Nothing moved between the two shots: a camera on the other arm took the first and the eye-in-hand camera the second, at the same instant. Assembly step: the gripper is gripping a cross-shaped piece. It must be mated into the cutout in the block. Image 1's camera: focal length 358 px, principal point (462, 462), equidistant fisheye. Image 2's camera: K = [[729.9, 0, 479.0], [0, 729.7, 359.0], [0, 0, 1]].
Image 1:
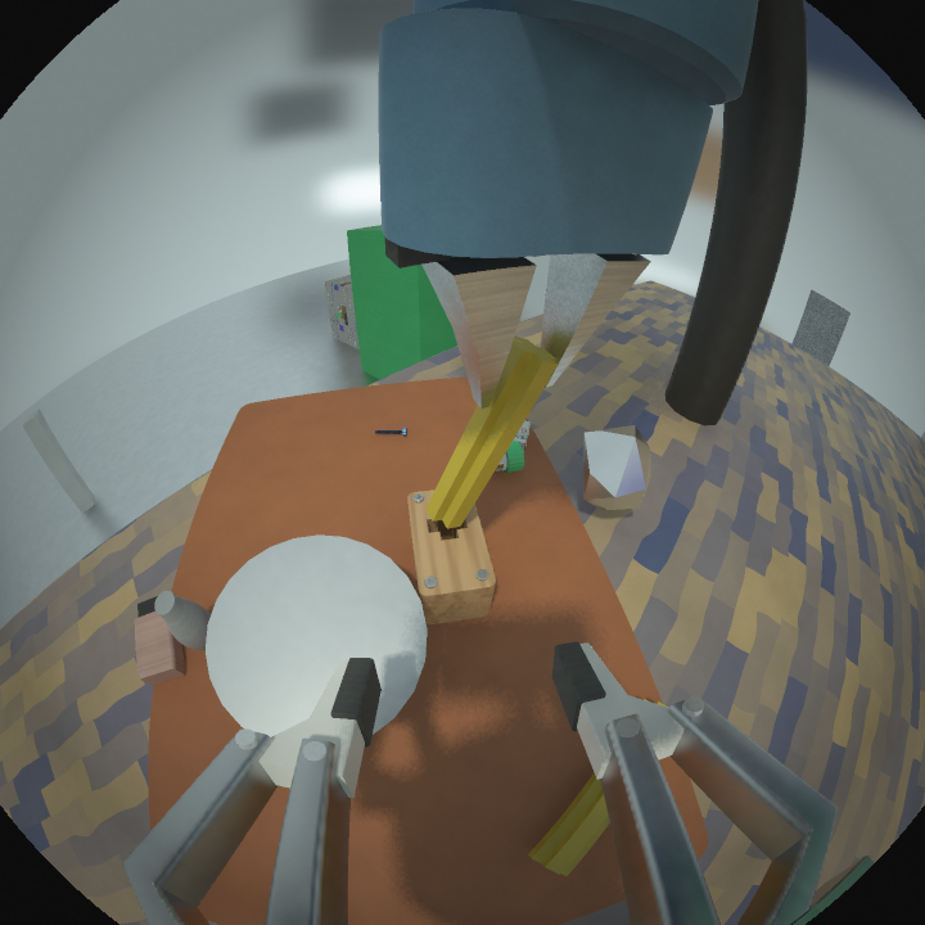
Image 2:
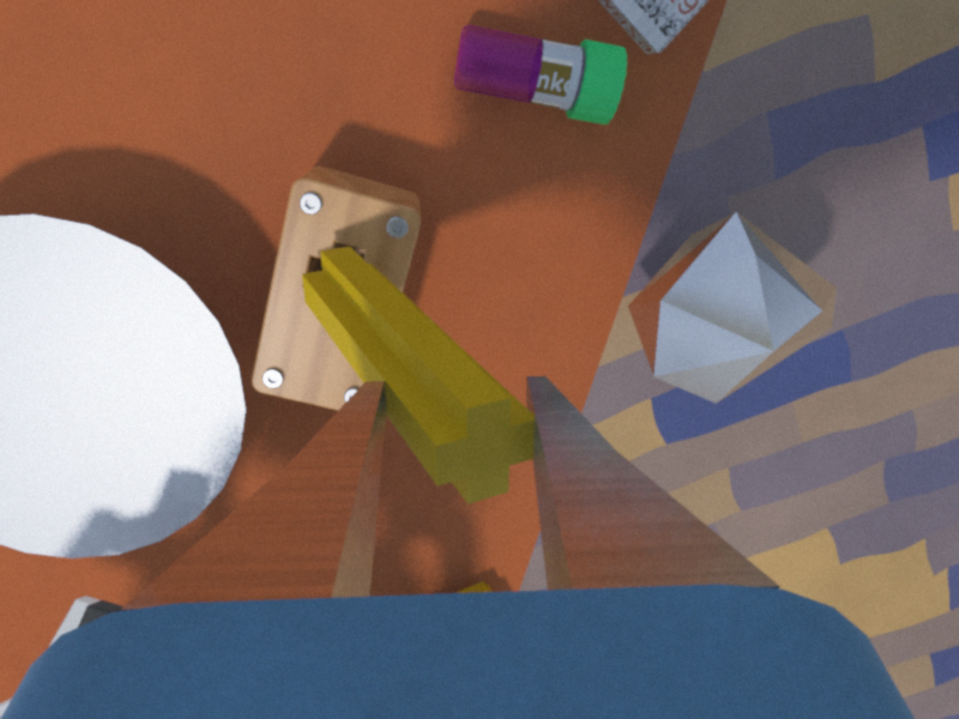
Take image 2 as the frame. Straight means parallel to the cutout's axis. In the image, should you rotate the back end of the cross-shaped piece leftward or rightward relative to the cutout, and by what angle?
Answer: Leftward, 21°
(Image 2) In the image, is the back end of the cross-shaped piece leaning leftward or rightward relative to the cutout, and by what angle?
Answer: Rightward, 21°
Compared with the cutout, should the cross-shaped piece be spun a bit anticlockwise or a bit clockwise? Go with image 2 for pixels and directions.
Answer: clockwise
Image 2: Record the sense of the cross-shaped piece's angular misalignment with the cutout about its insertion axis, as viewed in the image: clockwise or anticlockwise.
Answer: anticlockwise
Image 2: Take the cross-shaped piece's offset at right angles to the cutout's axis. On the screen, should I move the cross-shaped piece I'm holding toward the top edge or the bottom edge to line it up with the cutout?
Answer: bottom
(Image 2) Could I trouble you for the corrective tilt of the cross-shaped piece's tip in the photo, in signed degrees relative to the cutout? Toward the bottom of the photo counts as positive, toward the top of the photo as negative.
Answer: +6°
